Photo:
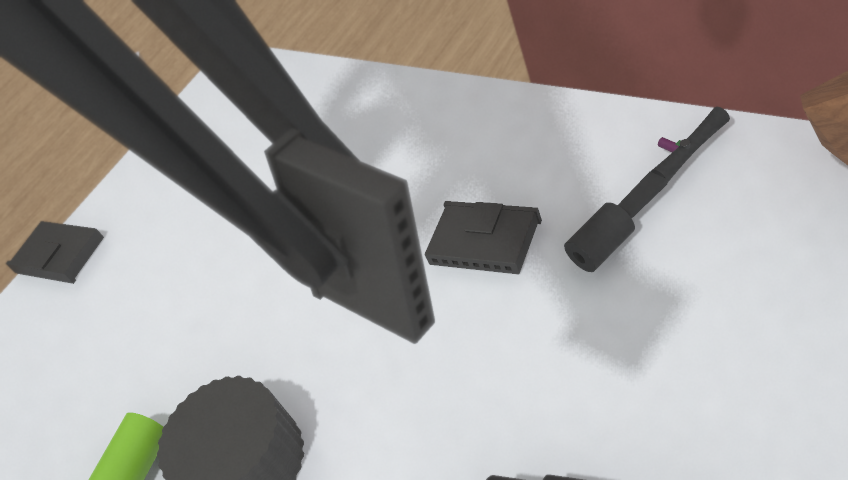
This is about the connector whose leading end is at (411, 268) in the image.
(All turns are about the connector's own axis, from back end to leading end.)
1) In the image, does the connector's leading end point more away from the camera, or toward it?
Toward

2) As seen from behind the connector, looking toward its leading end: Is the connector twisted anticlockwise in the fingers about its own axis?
Yes
